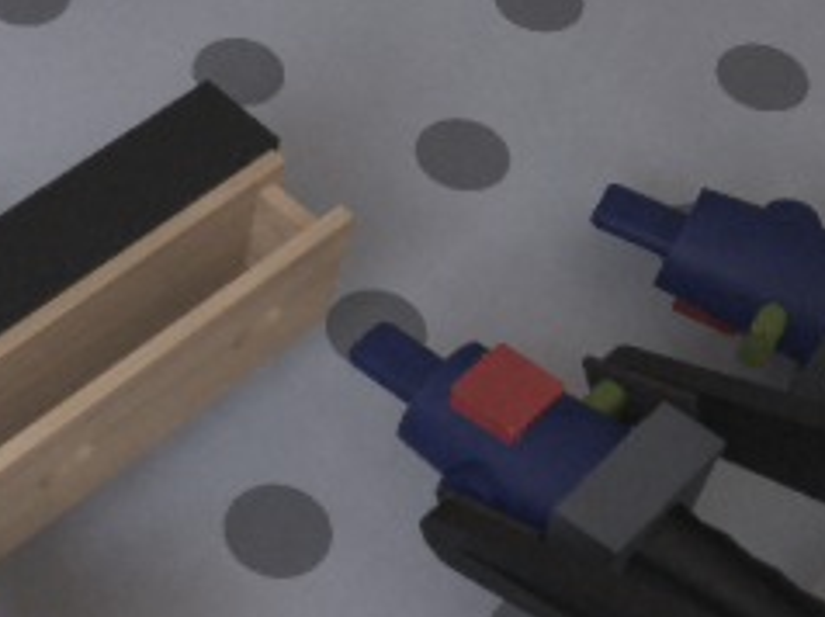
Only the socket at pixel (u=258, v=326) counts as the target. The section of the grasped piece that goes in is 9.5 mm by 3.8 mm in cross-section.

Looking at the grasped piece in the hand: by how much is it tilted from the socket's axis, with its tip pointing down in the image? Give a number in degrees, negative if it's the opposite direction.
+5
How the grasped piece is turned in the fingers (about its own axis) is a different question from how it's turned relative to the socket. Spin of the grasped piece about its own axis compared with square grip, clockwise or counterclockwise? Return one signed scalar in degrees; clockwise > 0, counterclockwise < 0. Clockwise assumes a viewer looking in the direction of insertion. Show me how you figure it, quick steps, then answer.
Across its tip, its midline runs from (348, 354) to (382, 325)
Square in the fingers, that would run from (348, 356) to (382, 323)
So it's rolled about 7° clockwise
Answer: +7
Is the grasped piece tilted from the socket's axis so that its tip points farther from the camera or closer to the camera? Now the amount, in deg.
2° farther
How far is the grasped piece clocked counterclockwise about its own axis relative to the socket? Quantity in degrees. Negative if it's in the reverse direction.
+1
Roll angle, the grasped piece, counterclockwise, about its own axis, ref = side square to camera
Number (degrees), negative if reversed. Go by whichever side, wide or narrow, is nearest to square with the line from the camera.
-35
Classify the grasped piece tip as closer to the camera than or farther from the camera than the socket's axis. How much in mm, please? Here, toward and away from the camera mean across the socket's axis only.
11.0 mm farther
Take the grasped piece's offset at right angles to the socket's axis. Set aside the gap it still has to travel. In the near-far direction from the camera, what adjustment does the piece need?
Move it nearer the camera.
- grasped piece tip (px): (365, 339)
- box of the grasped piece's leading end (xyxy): [348, 321, 382, 357]
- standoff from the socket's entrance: 10.3 mm
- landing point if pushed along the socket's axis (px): (316, 297)
